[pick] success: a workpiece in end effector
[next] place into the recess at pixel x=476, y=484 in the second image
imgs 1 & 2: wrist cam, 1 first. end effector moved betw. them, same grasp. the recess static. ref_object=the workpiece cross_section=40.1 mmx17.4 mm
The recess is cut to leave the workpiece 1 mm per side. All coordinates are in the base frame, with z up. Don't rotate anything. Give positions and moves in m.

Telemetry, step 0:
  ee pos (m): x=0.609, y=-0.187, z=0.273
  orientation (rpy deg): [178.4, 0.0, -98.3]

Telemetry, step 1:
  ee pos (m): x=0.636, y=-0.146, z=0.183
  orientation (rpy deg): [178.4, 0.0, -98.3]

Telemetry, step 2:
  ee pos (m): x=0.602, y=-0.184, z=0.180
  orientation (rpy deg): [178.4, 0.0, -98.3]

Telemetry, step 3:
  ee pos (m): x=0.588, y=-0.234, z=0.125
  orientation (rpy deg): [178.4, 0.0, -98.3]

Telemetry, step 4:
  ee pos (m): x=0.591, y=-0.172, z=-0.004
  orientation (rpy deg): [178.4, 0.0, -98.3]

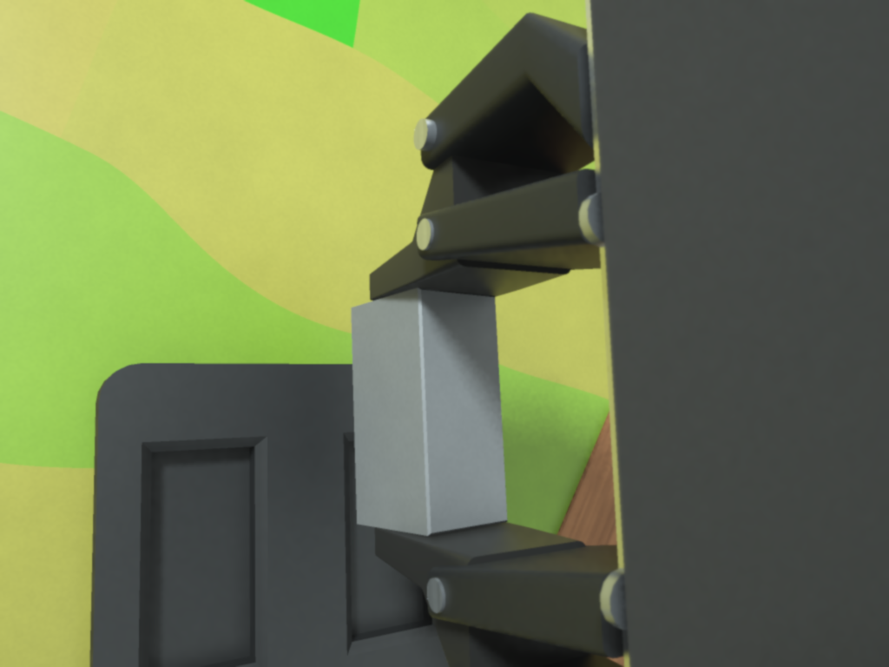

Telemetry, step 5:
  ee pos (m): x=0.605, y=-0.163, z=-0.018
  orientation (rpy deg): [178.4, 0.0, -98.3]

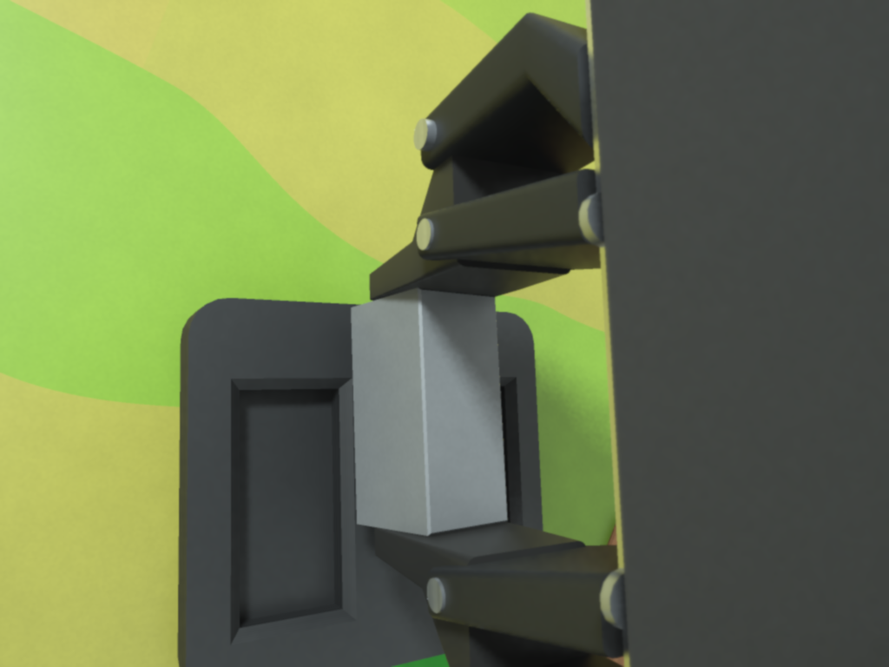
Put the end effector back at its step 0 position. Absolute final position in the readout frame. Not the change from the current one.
x=0.609, y=-0.187, z=0.273
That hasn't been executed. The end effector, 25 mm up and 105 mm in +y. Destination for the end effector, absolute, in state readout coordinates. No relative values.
x=0.605, y=-0.058, z=0.007
